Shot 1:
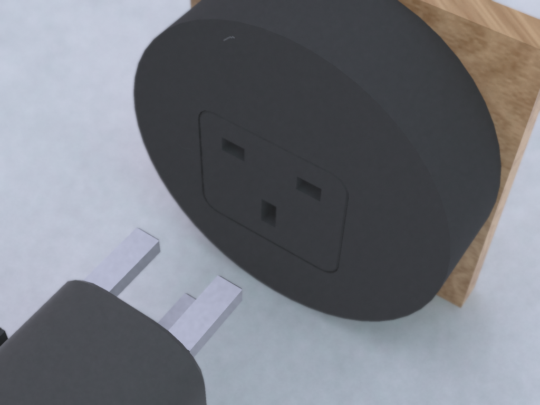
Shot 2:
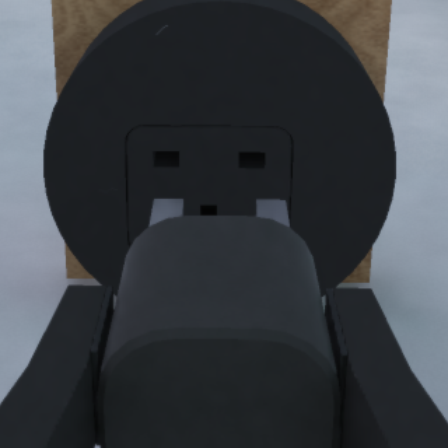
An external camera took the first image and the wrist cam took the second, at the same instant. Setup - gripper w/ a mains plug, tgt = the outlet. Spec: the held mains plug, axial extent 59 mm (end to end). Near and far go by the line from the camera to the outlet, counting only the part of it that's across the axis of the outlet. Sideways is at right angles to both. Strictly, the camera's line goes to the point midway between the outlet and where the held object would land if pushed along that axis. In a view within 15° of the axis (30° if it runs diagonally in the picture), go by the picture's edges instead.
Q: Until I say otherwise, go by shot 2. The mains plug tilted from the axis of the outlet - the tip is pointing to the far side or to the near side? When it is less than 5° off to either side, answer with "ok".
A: ok
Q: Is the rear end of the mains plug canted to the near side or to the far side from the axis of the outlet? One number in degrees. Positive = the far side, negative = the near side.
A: 0
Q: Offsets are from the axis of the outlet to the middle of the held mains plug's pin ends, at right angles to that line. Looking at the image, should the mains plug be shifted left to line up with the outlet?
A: Yes
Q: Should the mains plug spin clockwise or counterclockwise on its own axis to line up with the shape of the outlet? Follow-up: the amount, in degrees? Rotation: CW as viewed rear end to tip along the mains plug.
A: 0°
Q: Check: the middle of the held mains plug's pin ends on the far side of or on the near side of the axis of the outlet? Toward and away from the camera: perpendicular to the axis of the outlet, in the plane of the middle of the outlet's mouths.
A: near side
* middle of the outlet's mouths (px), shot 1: (269, 194)
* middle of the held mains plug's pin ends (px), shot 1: (192, 286)
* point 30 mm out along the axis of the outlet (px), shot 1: (195, 275)
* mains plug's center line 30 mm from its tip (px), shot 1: (101, 386)
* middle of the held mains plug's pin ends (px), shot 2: (219, 245)
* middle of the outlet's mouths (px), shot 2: (208, 193)
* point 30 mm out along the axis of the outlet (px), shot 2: (206, 249)
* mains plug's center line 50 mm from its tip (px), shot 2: (218, 391)
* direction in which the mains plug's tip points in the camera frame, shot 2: [0.02, -0.33, 0.94]
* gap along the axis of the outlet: 34.5 mm
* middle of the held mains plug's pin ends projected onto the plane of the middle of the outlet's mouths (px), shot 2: (219, 182)
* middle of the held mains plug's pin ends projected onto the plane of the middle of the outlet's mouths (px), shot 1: (279, 191)
